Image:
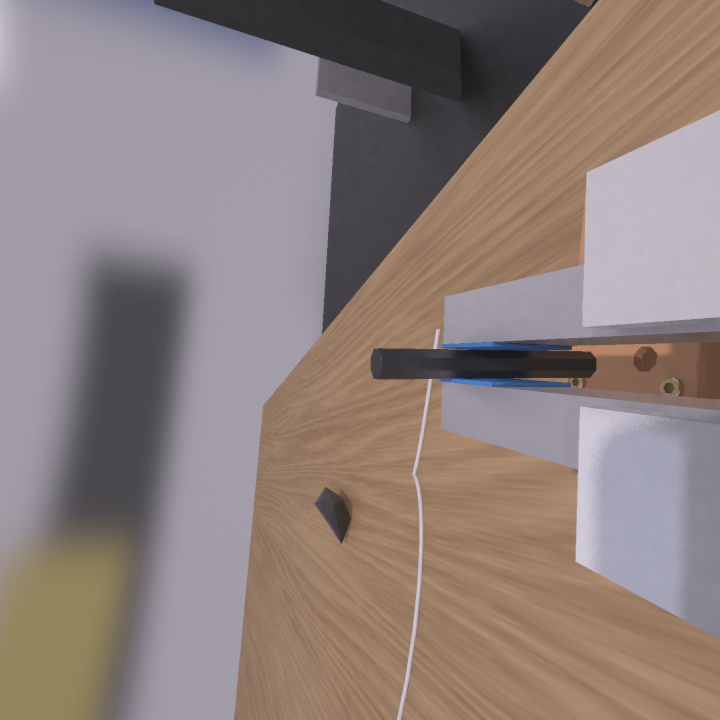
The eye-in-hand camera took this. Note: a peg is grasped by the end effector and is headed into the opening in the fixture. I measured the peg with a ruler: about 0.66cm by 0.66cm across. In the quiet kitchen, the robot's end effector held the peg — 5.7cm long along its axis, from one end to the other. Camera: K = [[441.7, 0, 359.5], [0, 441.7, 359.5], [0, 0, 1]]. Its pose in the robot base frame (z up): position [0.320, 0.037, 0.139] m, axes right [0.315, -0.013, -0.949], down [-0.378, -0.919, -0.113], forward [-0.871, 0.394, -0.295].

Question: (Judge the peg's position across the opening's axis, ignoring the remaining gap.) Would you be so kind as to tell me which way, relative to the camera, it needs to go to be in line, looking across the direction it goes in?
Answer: Away from the camera

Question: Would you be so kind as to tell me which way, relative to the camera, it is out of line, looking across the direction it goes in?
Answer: Toward the camera

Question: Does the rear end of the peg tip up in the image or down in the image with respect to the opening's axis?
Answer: down

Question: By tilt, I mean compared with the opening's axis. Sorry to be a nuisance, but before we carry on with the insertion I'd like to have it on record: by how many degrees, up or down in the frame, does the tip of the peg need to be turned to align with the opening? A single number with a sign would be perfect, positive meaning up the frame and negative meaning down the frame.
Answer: -6°

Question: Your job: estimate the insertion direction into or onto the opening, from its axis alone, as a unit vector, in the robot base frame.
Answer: [0.00, 0.00, -1.00]

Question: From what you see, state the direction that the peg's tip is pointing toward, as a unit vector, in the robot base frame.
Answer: [0.03, 0.10, -0.99]

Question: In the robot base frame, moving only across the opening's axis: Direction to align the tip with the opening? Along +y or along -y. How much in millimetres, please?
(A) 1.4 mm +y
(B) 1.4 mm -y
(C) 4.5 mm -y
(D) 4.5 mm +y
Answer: D

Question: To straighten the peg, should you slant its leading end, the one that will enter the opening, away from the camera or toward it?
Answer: toward

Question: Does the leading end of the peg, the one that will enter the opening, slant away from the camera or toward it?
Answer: away

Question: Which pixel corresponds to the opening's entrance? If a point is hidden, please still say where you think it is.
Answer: (644, 359)

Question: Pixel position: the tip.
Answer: (586, 364)

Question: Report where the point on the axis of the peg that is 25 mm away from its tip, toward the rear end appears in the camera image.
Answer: (502, 364)

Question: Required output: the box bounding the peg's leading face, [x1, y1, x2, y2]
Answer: [576, 351, 597, 377]

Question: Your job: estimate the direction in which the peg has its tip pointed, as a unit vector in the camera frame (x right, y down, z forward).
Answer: [0.95, 0.01, 0.31]

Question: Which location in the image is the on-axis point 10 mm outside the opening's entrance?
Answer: (616, 354)

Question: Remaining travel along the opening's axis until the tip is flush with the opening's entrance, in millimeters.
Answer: 21.9 mm

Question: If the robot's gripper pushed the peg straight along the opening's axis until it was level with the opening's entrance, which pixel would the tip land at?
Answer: (651, 373)

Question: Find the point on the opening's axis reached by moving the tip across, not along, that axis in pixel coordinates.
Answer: (580, 349)

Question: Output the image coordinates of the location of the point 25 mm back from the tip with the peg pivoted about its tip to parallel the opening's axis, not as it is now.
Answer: (502, 352)
